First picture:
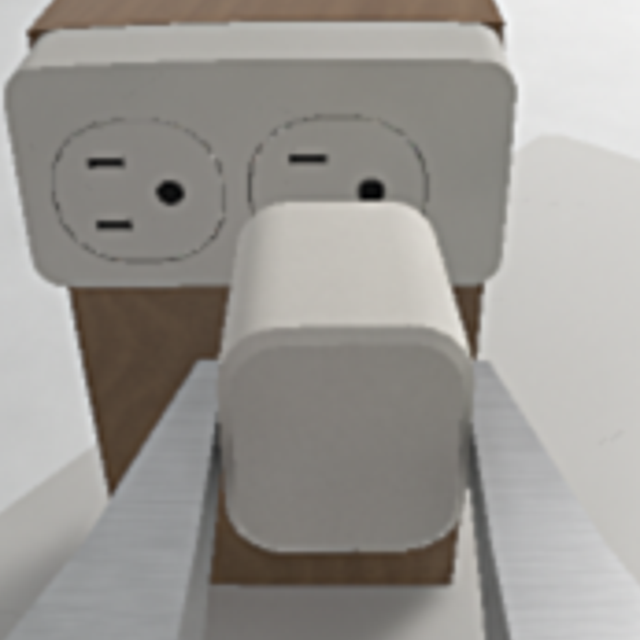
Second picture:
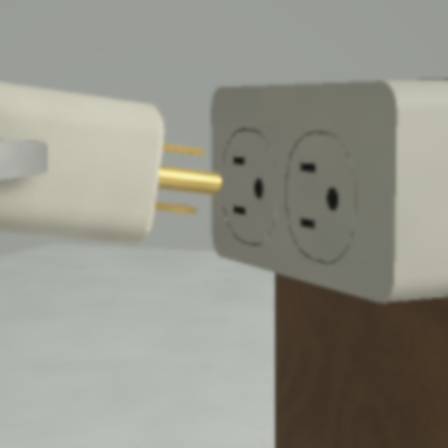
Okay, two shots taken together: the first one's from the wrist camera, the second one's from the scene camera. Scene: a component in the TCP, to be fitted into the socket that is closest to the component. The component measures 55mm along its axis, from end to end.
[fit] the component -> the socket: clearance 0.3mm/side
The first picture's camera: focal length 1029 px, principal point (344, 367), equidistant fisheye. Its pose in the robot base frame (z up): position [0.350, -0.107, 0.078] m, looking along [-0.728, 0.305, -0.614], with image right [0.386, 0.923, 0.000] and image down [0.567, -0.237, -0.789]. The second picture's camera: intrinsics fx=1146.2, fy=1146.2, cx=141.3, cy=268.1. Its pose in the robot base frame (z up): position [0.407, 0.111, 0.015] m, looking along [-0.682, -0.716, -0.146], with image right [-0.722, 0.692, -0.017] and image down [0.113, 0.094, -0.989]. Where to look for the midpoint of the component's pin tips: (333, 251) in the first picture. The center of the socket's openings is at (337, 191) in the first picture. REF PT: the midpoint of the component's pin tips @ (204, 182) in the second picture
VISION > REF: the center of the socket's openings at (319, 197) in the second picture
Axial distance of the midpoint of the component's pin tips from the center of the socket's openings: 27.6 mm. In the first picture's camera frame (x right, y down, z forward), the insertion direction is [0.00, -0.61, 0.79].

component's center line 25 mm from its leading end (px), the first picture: (338, 325)
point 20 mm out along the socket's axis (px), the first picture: (336, 249)
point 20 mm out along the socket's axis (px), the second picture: (238, 201)
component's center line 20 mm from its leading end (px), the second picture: (119, 171)
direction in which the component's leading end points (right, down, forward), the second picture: [0.91, 0.08, 0.40]
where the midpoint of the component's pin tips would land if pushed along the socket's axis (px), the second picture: (318, 177)
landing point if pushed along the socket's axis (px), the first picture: (335, 168)
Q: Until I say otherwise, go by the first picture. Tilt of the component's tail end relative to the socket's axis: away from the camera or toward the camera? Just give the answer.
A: toward
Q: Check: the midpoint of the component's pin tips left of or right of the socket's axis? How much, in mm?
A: 0 mm
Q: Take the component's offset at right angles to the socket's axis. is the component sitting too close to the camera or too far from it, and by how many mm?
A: too close to the camera, 4 mm
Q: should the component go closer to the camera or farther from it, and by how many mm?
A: farther from the camera, 4 mm
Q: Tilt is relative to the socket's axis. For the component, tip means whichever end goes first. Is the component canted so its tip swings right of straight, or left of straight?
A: Left
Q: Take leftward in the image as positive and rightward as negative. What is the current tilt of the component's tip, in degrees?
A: 2°
